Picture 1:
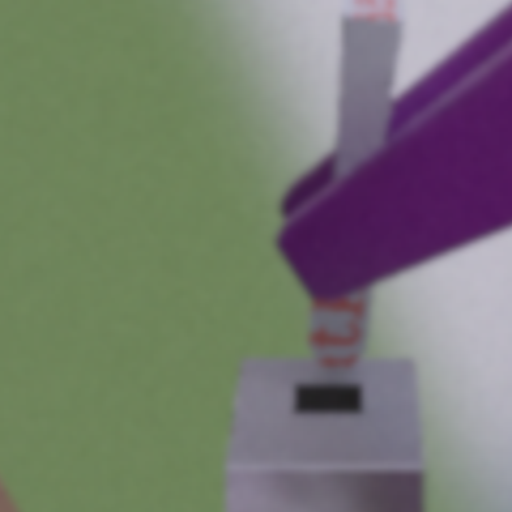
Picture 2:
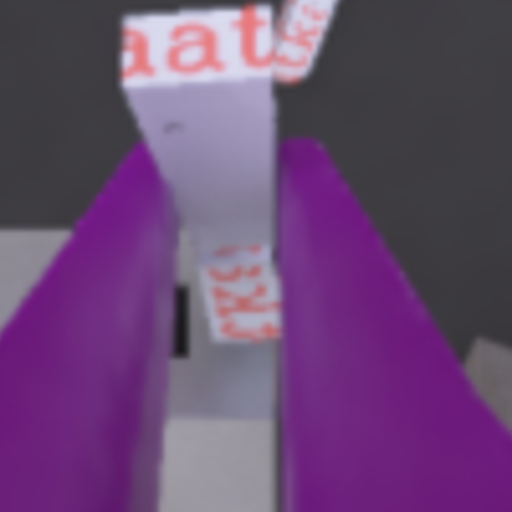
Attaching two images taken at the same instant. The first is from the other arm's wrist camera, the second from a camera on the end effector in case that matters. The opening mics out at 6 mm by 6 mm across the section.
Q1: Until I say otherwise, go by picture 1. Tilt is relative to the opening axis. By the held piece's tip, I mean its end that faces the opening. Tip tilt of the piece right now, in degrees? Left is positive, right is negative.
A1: +5.7°
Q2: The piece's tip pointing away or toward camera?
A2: away
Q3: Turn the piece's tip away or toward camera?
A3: toward
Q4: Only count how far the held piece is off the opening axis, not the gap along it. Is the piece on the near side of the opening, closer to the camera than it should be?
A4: No
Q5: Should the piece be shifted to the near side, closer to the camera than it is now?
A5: Yes
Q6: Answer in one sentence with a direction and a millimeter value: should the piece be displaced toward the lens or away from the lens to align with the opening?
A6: It should be displaced 8 mm toward the lens.
